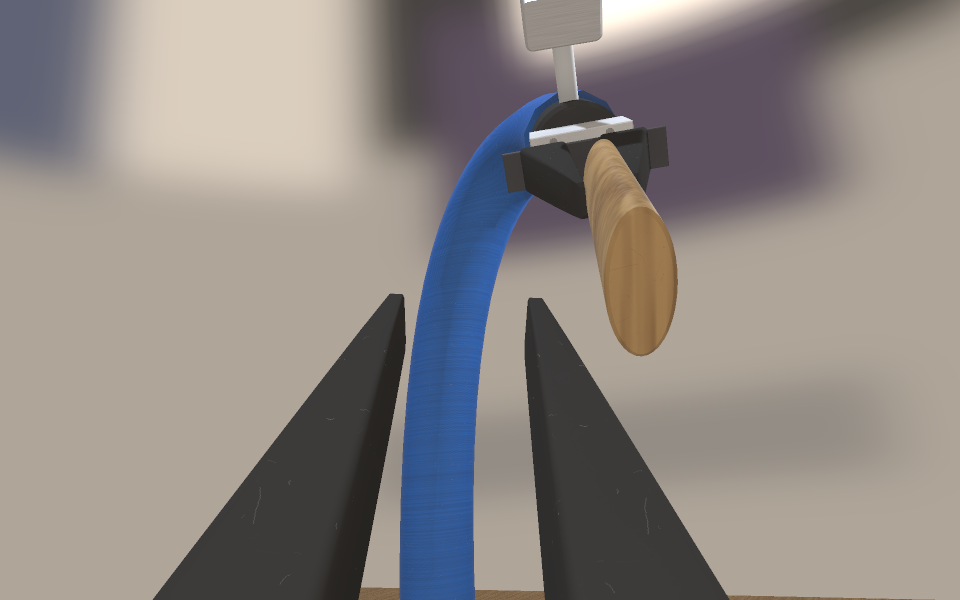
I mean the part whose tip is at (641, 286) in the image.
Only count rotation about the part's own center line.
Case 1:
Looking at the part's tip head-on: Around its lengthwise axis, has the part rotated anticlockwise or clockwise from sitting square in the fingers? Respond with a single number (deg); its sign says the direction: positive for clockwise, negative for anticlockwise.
+5
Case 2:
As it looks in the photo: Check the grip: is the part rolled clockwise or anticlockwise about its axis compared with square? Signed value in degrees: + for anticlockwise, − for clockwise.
-5
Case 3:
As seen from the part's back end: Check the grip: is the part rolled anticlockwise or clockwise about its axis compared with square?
Anticlockwise
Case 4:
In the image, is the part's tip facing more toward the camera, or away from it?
Toward
